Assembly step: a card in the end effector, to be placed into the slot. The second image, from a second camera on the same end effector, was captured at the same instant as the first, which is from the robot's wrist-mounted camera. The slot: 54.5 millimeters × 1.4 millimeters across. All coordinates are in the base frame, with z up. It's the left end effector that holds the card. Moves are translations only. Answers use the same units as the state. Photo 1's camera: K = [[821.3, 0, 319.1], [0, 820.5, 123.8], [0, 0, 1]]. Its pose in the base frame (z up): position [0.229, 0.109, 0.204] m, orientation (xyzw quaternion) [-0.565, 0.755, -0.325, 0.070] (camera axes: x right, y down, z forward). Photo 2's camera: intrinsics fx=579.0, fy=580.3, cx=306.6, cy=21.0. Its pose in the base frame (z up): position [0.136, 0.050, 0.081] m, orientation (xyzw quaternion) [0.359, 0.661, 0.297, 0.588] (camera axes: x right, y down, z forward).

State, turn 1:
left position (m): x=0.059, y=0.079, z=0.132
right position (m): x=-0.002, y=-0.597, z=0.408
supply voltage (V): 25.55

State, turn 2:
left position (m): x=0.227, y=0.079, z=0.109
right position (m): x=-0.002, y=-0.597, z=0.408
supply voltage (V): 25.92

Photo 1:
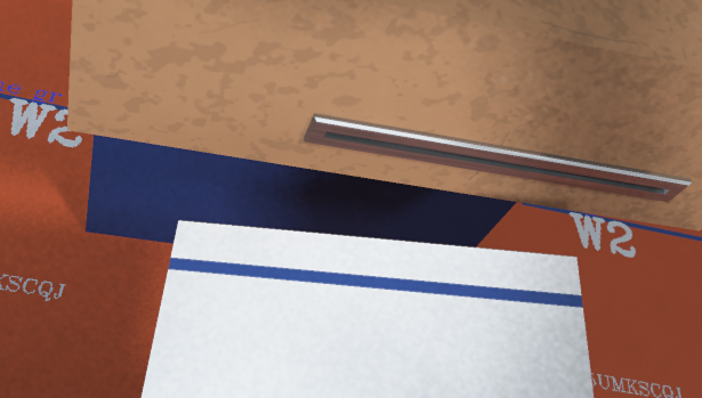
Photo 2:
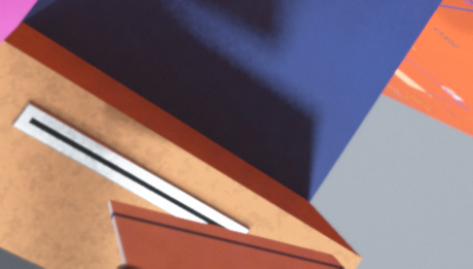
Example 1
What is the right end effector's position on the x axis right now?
-0.002

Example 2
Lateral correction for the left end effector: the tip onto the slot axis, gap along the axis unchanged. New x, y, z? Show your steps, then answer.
Now at x=0.227, y=0.079, z=0.109
Move by x=-0.007, y=-0.017, z=0.004
x: 0.227 - 0.007 = 0.220
y: 0.079 - 0.017 = 0.062
z: 0.109 + 0.004 = 0.113
Answer: x=0.220, y=0.062, z=0.113

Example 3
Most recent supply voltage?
25.92 V

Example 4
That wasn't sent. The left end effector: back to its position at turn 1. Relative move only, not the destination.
x=-0.168, y=0.000, z=0.023
